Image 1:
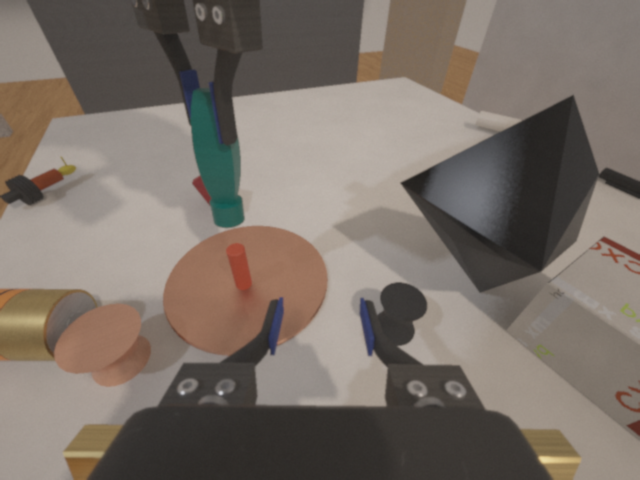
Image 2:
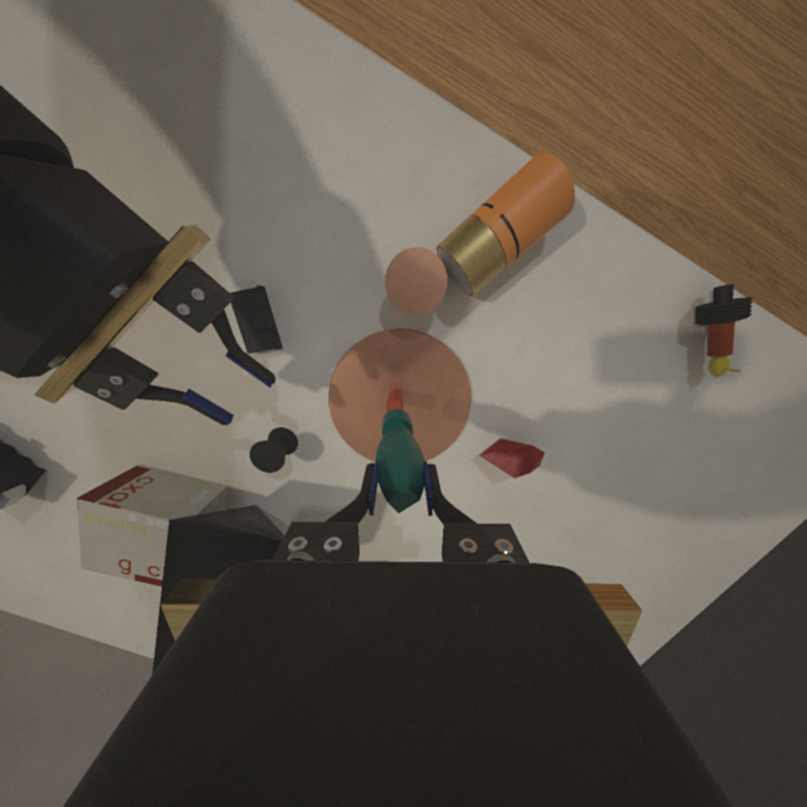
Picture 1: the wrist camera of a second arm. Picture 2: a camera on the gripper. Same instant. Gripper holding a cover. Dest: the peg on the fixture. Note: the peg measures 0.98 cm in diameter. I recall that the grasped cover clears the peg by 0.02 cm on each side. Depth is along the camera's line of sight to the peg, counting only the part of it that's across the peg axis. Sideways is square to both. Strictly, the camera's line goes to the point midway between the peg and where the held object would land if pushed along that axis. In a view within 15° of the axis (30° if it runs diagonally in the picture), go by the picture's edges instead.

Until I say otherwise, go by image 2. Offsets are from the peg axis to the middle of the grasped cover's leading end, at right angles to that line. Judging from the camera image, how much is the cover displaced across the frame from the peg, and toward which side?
1.5 mm toward the right
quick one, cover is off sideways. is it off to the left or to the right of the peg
to the right
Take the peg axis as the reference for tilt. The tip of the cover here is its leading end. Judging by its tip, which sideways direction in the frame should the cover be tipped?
Right
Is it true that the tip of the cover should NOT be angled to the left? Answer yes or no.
yes
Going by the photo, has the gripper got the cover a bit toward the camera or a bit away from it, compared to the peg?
A bit away from the camera, 1.4 mm.
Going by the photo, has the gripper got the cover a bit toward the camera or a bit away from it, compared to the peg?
A bit away from the camera, 1.4 mm.
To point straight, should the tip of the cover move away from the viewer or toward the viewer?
away
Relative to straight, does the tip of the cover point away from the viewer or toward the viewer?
toward
